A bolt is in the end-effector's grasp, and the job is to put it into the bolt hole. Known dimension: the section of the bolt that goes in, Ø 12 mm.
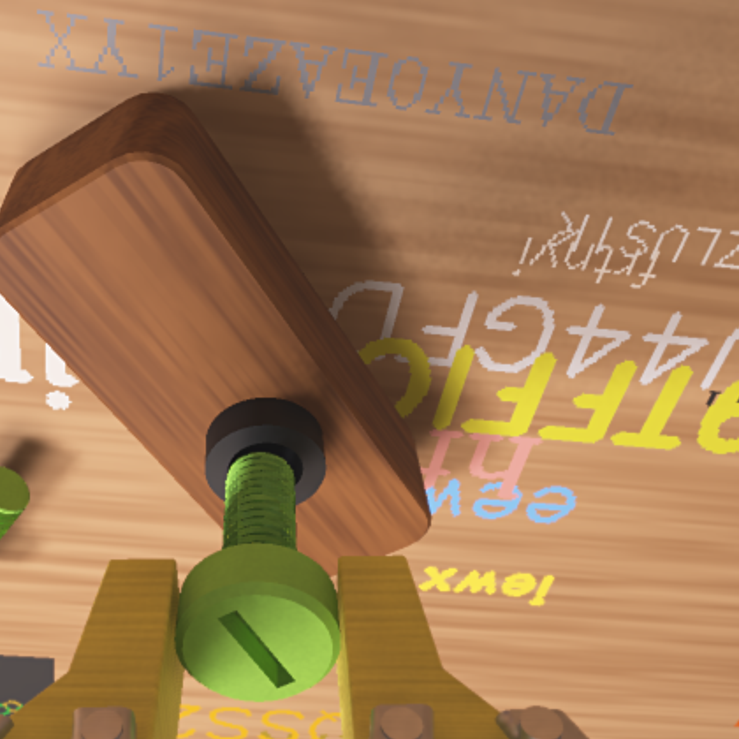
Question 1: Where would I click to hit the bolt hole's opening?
[265, 470]
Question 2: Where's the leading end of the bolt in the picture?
[260, 478]
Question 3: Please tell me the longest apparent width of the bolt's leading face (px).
67
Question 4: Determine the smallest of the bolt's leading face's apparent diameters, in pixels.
53
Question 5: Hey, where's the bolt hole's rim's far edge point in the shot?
[266, 496]
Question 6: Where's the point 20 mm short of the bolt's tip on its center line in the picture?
[259, 558]
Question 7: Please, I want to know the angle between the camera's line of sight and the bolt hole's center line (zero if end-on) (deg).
44.7
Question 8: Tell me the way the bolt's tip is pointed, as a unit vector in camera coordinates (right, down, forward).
[0.01, -0.49, 0.87]
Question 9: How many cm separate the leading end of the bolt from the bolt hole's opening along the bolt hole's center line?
0.20 cm
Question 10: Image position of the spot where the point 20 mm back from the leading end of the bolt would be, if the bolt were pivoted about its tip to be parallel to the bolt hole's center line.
[264, 571]
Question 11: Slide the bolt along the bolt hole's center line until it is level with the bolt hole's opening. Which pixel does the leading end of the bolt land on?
[260, 470]
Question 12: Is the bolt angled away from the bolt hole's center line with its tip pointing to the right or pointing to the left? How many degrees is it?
1.8° right
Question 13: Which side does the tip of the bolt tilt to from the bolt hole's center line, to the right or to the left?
right
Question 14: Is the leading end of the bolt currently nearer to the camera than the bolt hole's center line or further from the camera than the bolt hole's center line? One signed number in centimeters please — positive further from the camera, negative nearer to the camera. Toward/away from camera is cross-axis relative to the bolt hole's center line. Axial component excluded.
-0.01
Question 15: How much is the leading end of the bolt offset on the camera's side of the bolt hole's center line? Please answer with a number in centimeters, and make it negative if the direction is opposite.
+0.01
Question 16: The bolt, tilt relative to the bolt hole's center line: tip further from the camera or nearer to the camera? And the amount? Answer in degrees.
8.0° further
